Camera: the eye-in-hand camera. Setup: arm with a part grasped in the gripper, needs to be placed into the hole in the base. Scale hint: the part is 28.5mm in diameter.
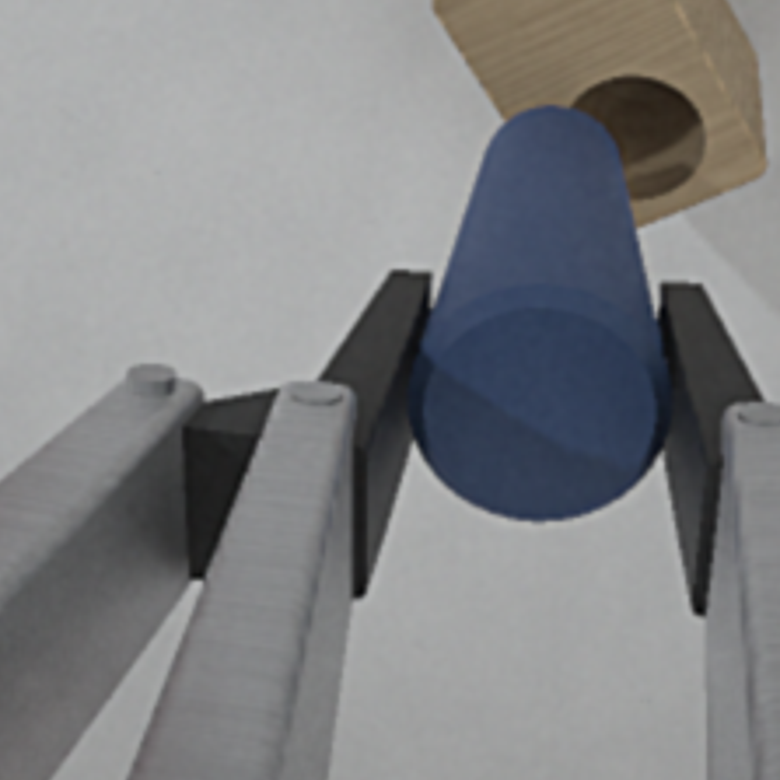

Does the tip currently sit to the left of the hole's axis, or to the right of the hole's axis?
left
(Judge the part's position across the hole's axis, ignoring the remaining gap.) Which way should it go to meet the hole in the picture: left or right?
Right
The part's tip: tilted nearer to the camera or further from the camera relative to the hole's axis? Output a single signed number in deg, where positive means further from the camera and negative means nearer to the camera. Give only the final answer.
+21
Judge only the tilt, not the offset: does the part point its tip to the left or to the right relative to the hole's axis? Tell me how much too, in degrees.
3° left
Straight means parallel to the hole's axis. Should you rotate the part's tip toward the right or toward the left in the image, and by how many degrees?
Toward the right, 3°
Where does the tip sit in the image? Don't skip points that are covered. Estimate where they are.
(551, 172)
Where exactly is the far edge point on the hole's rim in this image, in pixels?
(622, 199)
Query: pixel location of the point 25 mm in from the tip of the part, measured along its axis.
(550, 200)
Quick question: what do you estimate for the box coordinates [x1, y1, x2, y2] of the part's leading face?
[492, 113, 611, 229]
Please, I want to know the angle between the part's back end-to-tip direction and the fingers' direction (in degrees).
0
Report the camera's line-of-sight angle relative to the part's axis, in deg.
12
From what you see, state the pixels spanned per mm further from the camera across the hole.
4.0
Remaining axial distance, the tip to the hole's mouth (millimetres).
15.9 mm
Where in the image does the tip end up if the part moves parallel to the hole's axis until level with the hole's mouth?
(559, 133)
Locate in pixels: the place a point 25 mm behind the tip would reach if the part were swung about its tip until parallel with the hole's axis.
(536, 242)
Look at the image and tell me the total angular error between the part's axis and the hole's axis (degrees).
21
